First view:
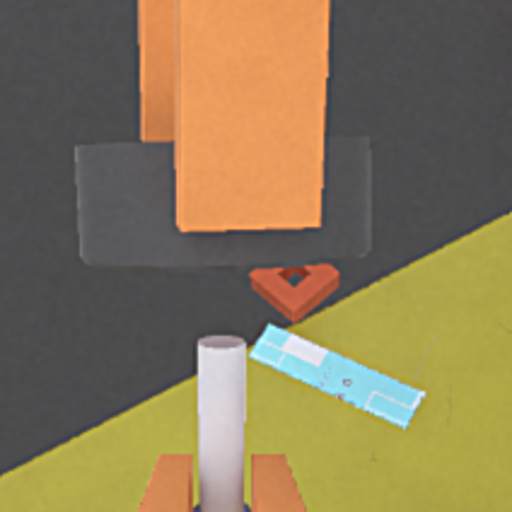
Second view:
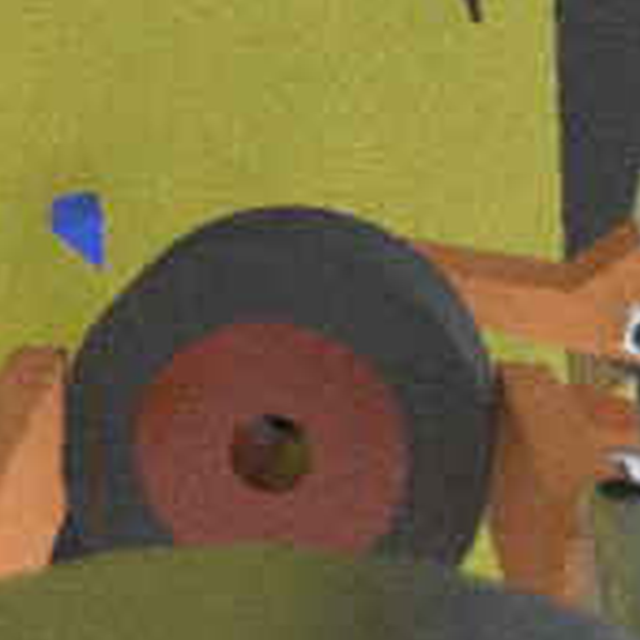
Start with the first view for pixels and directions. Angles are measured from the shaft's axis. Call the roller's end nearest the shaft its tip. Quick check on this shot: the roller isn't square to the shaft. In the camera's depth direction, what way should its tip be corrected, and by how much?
Away from the camera, 7°
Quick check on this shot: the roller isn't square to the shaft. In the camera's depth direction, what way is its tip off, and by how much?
Toward the camera, 7°
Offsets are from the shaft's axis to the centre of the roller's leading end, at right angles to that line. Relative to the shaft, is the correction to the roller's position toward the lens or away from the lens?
Toward the lens
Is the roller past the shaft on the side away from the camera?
Yes
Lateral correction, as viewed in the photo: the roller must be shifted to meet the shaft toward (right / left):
Left
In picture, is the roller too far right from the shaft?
Yes
